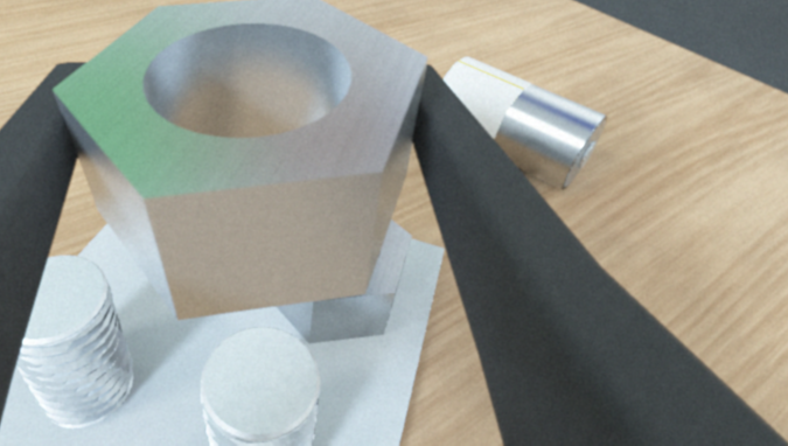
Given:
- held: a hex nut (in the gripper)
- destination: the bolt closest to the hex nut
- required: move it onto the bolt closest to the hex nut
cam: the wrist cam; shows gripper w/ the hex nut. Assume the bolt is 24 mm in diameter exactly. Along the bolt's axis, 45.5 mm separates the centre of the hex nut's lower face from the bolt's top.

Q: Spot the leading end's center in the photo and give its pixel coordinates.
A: (257, 193)

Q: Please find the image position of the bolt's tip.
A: (260, 376)

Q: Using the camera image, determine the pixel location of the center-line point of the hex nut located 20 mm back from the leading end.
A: (248, 75)

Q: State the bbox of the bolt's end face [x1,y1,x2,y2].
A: [204, 327, 316, 434]

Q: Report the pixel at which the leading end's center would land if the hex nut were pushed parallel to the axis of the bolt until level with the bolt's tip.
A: (258, 360)

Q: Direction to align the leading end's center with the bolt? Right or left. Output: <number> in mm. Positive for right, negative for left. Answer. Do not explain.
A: 0

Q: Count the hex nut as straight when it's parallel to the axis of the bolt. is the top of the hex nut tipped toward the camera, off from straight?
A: yes

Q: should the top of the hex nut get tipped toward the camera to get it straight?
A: no

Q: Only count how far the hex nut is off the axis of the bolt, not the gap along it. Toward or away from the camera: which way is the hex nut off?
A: Away from the camera

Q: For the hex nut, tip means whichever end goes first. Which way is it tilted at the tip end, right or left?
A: right

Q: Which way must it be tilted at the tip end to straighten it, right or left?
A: left
